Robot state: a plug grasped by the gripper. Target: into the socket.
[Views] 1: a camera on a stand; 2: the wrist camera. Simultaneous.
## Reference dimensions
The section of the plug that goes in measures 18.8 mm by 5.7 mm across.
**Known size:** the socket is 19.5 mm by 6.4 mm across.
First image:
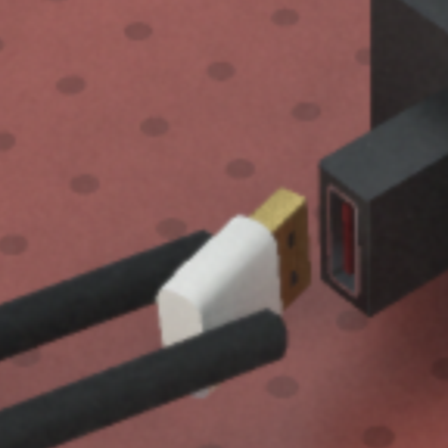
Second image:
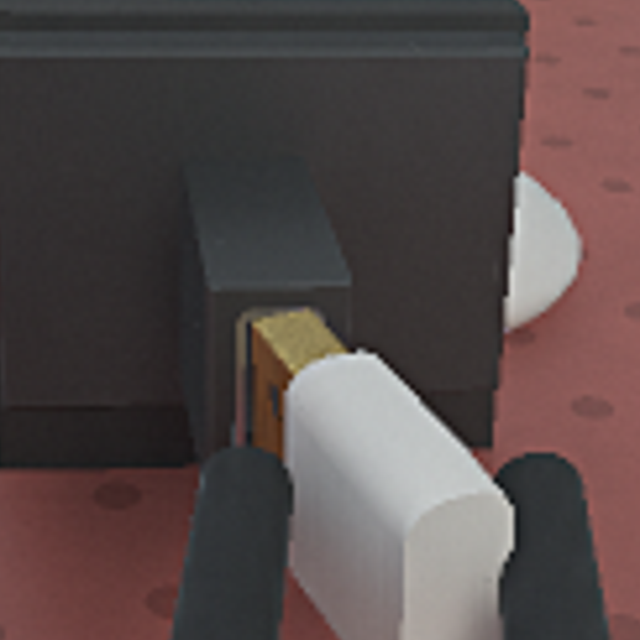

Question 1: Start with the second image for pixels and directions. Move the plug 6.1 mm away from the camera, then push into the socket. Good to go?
Not yet. Tilt the plug's tail end 14 deg left and 3 deg toward the camera, pivoting on its tip. Then make that move, and guide it straight in.
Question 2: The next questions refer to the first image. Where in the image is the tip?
(296, 236)
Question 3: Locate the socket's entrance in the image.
(342, 241)
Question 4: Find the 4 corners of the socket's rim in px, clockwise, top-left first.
(330, 187), (354, 206), (355, 294), (331, 275)
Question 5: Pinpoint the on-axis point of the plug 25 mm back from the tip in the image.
(209, 319)
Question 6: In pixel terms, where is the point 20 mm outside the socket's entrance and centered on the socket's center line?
(255, 294)
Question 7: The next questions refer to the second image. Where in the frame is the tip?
(283, 405)
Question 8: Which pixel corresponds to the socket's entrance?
(278, 406)
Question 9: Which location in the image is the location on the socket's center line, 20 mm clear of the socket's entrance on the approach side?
(313, 527)
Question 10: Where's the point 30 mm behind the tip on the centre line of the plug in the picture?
(441, 598)
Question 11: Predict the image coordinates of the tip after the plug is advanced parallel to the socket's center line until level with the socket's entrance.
(268, 352)
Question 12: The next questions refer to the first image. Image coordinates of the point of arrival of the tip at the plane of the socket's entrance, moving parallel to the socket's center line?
(338, 211)
